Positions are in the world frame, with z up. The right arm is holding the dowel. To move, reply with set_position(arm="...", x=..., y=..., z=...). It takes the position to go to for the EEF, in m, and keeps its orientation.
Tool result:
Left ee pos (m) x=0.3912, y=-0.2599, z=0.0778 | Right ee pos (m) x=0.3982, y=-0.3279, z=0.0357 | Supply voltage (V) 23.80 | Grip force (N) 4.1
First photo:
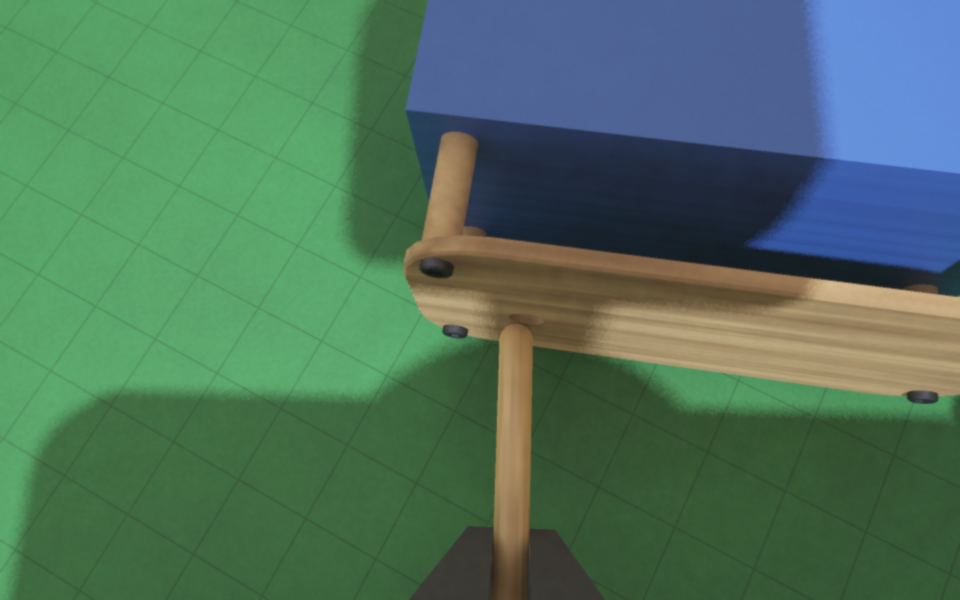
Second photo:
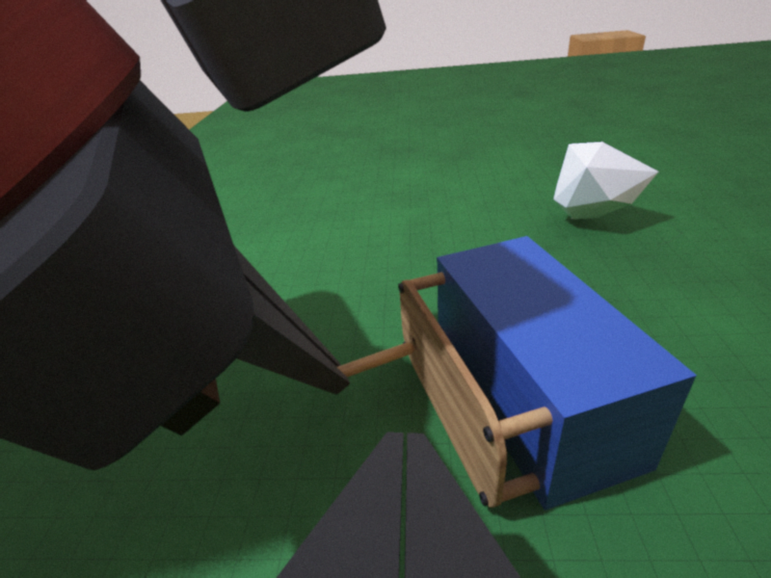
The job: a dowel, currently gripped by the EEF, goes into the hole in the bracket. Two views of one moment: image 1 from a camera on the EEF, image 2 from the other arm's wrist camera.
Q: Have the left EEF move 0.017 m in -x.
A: set_position(arm="left", x=0.3742, y=-0.2599, z=0.0778)
